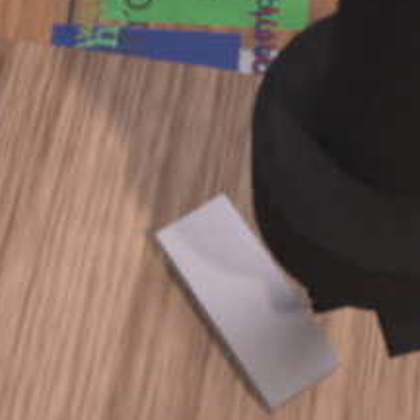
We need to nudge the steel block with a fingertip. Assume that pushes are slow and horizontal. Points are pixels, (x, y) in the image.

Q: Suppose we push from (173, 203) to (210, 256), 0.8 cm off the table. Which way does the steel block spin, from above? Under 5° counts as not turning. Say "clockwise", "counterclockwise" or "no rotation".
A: no rotation
